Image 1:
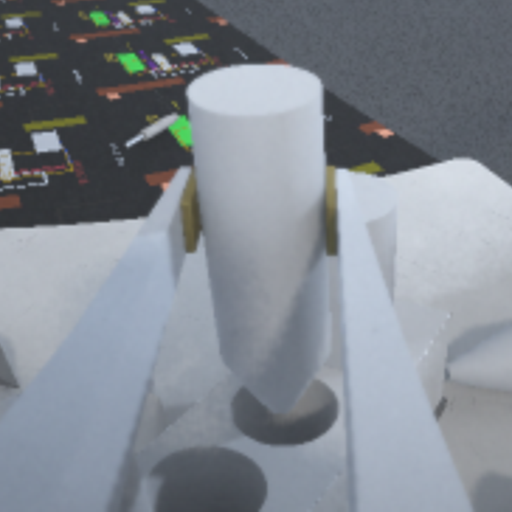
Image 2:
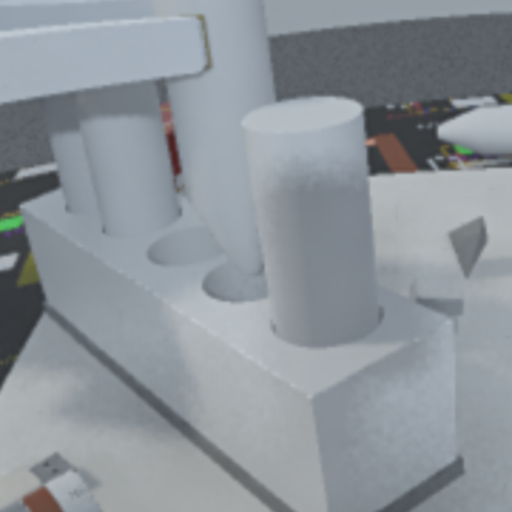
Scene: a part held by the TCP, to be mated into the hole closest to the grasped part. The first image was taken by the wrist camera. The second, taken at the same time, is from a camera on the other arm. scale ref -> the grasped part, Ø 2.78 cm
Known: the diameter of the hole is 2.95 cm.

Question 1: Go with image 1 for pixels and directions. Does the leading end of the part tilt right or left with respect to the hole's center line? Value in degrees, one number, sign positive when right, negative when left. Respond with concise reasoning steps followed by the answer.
Leading end at (280, 405)
50 mm back along its center line: (268, 275)
If it were straight, that would be at (272, 274)
The difference has a component of 3.7 px left
At about 4.29 px/mm, that's 3.7 / 4.29 = 0.9 mm
Its back end leans asin(0.9 / 50) = 1° that way, so its leading end points right
Answer: +1
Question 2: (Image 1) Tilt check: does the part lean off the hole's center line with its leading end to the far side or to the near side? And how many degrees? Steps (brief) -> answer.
Leading end at (280, 405)
50 mm back along its center line: (268, 275)
If it were straight, that would be at (272, 274)
The difference has a component of 0.4 px to the near side
At about 2.5 px/mm, that's 0.4 / 2.5 = 0.2 mm
Its back end leans asin(0.2 / 50) = 0° that way
Answer: 0 degrees
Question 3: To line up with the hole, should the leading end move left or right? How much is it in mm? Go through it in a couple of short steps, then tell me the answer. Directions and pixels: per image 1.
Leading end at (280, 405), hole at (284, 407)
Gap along the axis ≈ 2.0 mm
Pushed straight in, it lands at (281, 409)
Its miss has a component of 3.6 px left
Scale that way ≈ 3.71 px/mm
Offset = 3.6 / 3.71 = 1.0 mm
Answer: 1.0 mm right
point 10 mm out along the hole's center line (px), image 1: (283, 385)
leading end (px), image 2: (249, 269)
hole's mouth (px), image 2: (251, 277)
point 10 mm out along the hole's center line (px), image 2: (246, 246)
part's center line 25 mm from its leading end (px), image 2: (236, 189)
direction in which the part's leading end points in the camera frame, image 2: [0.09, 0.80, 0.60]
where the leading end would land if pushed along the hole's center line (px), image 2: (250, 275)
